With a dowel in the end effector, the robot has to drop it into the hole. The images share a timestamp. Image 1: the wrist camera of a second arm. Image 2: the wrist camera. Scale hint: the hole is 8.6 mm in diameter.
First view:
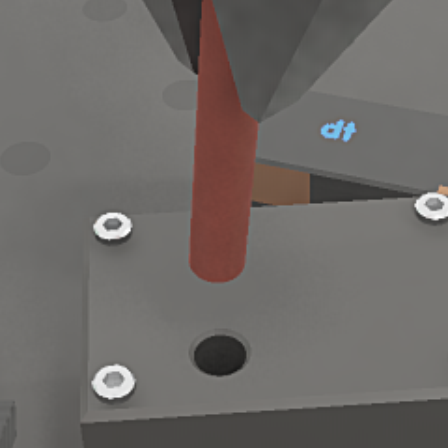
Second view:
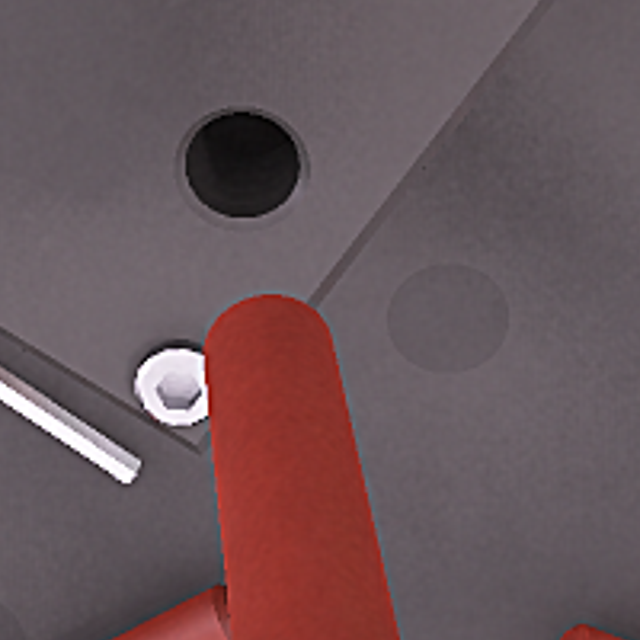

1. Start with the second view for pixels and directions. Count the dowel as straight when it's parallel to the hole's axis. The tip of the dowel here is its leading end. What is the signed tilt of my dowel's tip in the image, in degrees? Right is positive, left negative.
-6.4°
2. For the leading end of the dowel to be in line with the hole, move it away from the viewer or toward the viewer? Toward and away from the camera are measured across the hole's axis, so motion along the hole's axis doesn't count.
Toward
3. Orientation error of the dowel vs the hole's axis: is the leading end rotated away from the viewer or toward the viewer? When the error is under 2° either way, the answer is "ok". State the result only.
ok
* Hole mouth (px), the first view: (220, 352)
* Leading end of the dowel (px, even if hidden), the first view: (216, 264)
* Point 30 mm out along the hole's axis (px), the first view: (215, 219)
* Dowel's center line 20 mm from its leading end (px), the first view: (223, 174)
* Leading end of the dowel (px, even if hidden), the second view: (267, 346)
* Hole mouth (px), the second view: (242, 169)
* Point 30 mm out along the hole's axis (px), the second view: (219, 362)
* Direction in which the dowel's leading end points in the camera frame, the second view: [-0.11, -0.33, 0.94]
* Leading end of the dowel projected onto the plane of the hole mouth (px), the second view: (278, 195)
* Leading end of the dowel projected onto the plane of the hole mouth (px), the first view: (220, 368)
